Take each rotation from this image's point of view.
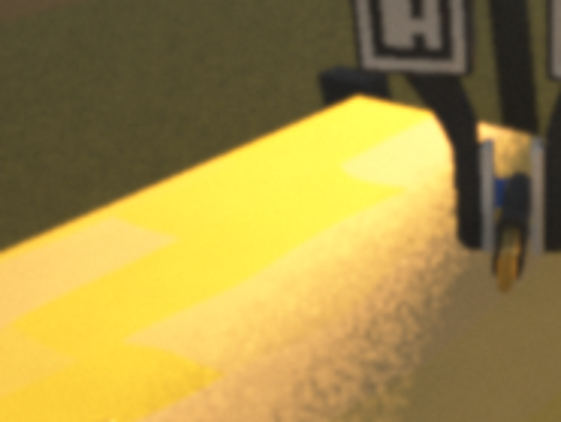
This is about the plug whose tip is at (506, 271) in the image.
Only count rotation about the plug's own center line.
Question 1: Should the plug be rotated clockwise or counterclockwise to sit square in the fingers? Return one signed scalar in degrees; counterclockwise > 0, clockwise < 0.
+8
